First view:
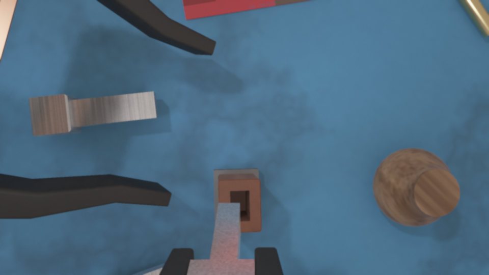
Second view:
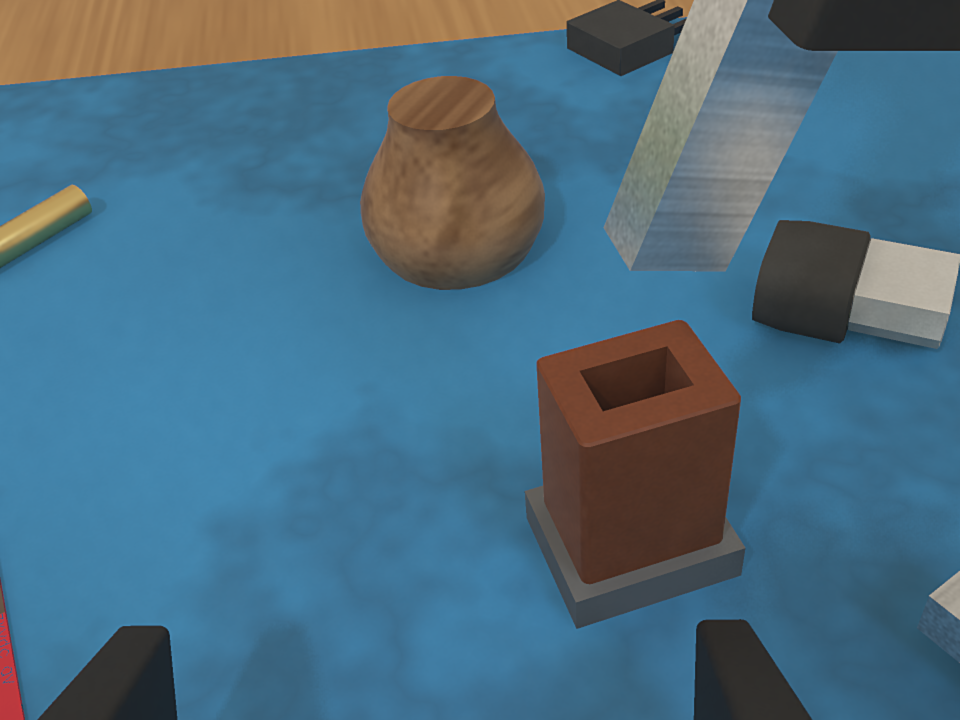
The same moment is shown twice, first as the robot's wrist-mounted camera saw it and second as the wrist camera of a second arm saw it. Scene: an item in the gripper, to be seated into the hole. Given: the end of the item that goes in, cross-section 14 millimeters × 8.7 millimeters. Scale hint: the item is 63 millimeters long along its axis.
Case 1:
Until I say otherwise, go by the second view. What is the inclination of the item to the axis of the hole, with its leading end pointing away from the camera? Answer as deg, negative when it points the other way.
-4
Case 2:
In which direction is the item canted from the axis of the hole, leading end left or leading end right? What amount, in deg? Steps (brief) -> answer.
Leading end at (664, 249)
30 mm back along its center line: (762, 31)
If it were straight, that would be at (676, 26)
The difference has a component of 88.1 px right
At about 9.42 px/mm, that's 88.1 / 9.42 = 9.4 mm
Its tail end leans asin(9.4 / 30) = 18° that way, so its leading end points left
Final answer: left, 18°
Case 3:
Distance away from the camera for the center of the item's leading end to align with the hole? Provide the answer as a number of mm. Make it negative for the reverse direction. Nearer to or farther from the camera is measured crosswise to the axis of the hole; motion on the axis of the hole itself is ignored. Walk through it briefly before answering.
Leading end at (664, 249), hole at (635, 377)
Gap along the axis ≈ 27.8 mm
Pushed straight in, it lands at (656, 402)
Its miss has a component of 23.4 px closer to the camera
Scale that way ≈ 4.76 px/mm
Offset = 23.4 / 4.76 = 4.9 mm
Final answer: +4.9
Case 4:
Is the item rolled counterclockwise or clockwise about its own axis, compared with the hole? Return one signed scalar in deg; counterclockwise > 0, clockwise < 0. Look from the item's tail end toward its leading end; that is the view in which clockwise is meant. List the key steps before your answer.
Across its leading end, its midline runs from (616, 248) to (710, 250)
Matched to the hole, that would run from (616, 248) to (710, 250)
So it's rolled about 0°
Final answer: 0
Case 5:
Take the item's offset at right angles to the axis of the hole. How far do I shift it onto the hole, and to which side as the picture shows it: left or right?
3.1 mm to the left
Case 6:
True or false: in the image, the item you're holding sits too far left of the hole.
False
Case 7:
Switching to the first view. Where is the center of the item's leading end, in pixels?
(229, 218)
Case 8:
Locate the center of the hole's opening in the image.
(240, 206)
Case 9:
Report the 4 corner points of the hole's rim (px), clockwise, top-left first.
(229, 191), (249, 190), (250, 221), (230, 221)
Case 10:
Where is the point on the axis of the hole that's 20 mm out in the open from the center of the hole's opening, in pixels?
(242, 213)
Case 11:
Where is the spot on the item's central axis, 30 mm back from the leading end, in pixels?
(225, 260)
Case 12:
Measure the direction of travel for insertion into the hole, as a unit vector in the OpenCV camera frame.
[-0.06, 0.01, 1.00]
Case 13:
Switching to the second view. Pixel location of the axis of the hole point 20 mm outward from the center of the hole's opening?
(639, 272)
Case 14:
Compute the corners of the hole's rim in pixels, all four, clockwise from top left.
(579, 370), (667, 346), (694, 385), (602, 411)
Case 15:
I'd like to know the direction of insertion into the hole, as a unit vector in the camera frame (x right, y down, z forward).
[0.08, 0.73, 0.68]
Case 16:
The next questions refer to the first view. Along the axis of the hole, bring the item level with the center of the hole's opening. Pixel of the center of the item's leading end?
(227, 207)
